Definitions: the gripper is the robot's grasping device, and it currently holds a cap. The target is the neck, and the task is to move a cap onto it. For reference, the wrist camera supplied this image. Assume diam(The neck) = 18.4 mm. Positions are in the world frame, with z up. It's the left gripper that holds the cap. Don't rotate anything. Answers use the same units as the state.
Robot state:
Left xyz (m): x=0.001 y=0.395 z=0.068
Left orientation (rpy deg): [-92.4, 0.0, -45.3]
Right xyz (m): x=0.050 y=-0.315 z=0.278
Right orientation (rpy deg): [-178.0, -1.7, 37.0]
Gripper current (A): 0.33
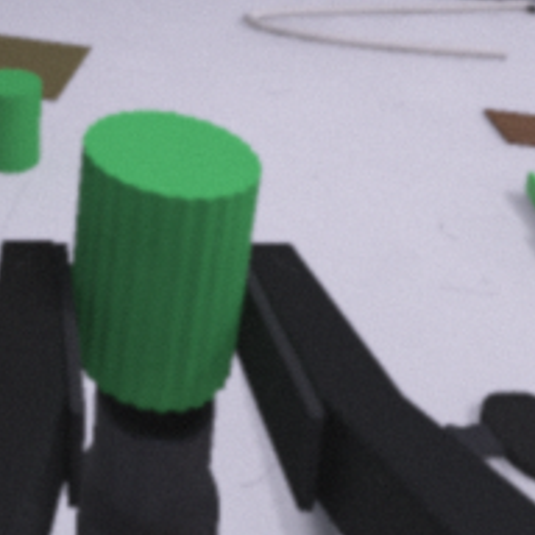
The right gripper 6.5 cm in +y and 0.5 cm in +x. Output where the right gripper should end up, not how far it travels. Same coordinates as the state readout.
x=0.055 y=-0.250 z=0.278
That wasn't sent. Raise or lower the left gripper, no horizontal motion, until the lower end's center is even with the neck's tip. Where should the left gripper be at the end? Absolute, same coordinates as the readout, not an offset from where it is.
x=0.001 y=0.395 z=0.059
